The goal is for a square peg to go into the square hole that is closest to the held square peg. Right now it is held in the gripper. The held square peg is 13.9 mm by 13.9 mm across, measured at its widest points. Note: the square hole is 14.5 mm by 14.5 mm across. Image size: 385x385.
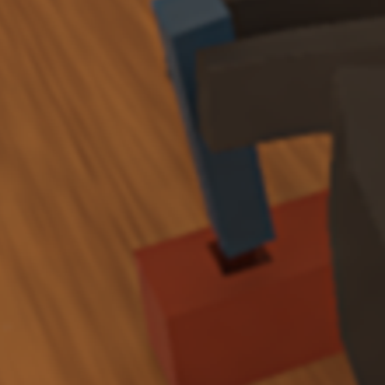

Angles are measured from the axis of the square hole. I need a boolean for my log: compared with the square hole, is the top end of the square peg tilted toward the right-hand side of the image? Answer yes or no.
no
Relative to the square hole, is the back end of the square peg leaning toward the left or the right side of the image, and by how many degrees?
Toward the left side, 5 degrees
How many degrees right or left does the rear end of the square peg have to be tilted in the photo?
5° right.
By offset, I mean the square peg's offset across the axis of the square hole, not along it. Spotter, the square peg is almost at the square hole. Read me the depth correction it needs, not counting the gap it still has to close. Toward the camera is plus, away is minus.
-5.6 mm
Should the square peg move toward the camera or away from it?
away
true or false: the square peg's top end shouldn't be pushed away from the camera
false
